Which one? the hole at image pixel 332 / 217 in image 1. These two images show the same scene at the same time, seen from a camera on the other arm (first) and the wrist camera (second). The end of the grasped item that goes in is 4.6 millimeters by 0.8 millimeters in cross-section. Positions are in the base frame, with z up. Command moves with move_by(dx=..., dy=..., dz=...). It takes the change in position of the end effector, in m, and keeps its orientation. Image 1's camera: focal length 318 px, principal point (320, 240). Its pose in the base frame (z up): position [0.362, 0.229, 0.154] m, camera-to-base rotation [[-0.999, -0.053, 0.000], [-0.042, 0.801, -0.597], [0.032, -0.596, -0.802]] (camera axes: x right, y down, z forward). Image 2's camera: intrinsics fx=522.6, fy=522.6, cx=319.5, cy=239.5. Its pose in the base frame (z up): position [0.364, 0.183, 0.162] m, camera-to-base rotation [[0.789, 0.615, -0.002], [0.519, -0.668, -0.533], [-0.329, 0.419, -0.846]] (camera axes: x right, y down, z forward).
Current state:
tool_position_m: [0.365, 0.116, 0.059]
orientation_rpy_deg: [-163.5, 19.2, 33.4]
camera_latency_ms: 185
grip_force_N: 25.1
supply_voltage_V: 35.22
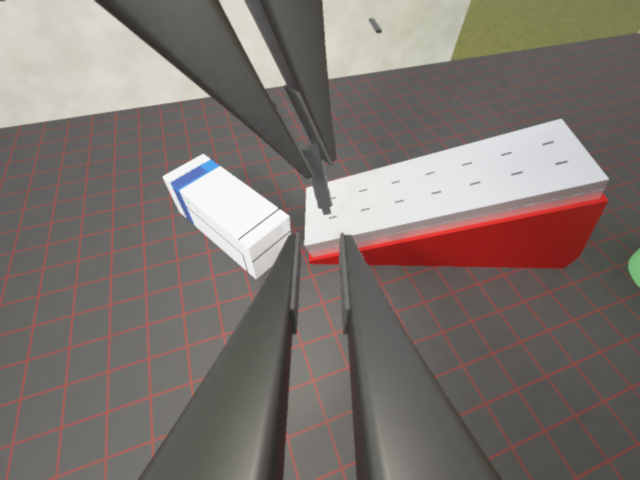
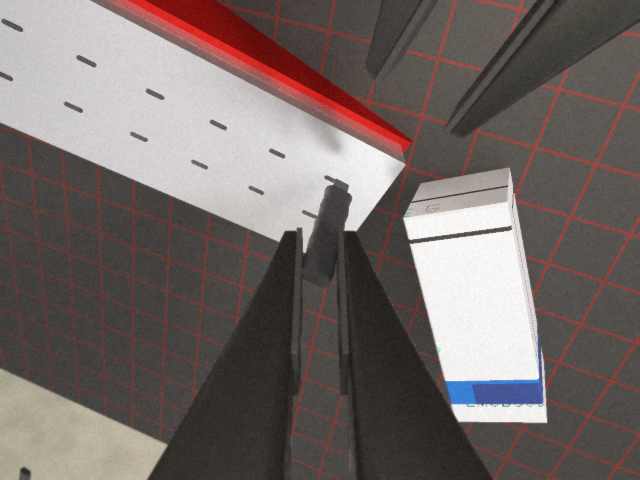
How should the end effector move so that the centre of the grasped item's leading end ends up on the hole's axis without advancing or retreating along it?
move_by(dx=0.000, dy=-0.005, dz=0.000)
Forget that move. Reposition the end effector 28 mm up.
move_by(dx=0.000, dy=0.000, dz=0.028)
